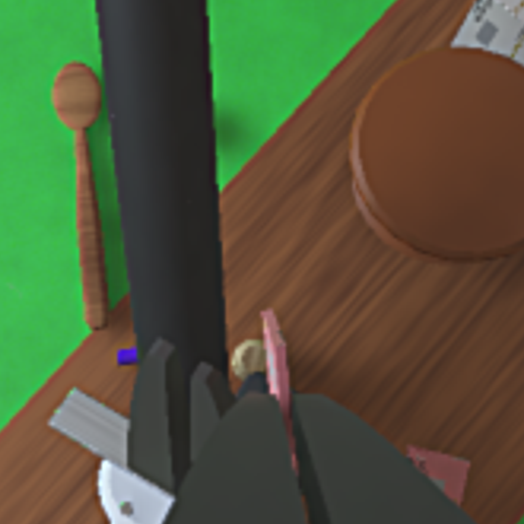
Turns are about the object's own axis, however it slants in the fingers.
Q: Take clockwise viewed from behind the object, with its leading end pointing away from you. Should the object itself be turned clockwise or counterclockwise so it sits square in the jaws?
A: clockwise

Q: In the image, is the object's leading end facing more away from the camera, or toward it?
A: away

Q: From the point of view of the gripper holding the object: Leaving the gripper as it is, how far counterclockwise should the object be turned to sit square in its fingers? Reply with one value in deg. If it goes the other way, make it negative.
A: -6
